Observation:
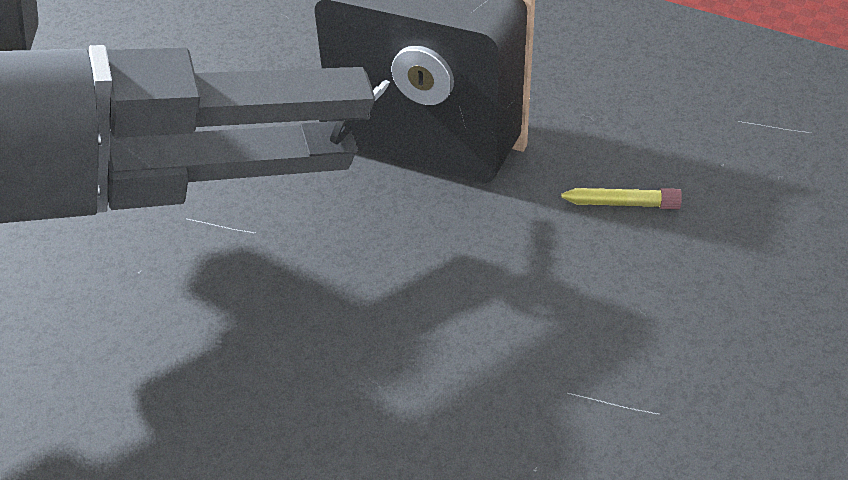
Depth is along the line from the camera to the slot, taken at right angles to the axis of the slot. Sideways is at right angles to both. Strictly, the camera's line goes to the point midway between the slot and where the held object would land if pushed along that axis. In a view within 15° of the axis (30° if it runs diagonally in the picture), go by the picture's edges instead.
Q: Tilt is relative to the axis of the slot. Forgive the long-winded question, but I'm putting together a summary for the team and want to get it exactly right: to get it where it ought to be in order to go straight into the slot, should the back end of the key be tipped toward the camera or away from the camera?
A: Away
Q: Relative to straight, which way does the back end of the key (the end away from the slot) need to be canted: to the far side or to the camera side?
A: Far side
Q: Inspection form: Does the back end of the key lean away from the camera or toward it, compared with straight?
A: The back end leans 10.9° toward the camera.
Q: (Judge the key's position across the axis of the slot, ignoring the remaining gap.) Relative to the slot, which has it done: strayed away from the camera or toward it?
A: away
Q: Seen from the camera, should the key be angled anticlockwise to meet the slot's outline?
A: Yes
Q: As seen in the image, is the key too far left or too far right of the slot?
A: Too far left
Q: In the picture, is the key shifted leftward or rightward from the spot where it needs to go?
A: It's shifted leftward.
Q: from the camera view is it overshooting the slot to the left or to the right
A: to the left
